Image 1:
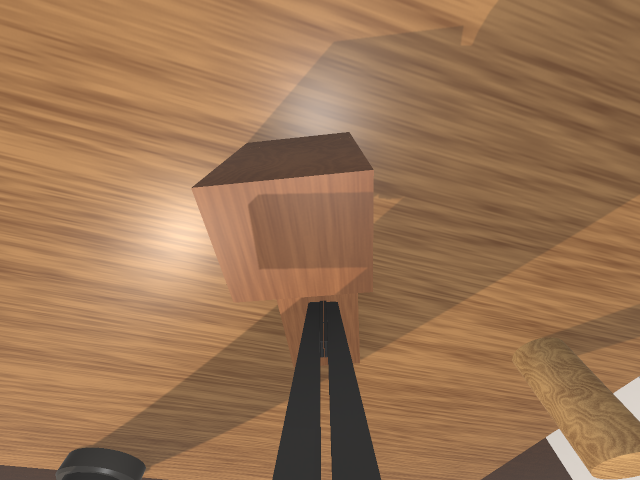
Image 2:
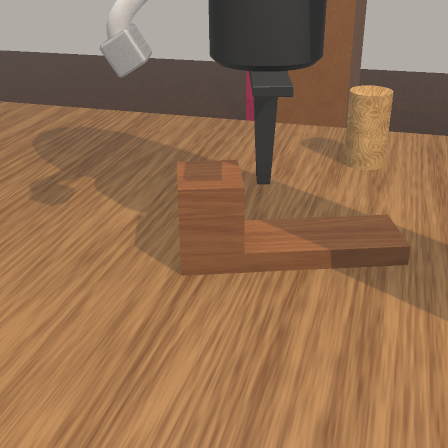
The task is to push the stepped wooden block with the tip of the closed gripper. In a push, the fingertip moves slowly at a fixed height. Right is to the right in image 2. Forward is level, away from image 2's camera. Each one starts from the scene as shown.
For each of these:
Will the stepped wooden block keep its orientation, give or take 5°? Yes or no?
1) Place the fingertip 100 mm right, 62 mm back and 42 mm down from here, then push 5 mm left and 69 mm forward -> No
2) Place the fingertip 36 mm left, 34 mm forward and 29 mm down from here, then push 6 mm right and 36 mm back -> No
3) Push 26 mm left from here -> Yes
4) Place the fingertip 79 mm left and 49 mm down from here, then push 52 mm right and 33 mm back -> No
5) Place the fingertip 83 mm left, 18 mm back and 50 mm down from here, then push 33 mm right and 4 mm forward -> Yes
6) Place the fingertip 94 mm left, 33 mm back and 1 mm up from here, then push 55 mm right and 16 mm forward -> Yes
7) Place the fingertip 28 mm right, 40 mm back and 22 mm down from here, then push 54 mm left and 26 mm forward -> No
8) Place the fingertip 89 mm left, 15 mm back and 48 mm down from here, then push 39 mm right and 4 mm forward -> Yes
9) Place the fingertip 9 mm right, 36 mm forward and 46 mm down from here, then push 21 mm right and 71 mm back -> No
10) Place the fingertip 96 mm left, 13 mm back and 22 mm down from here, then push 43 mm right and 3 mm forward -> Yes
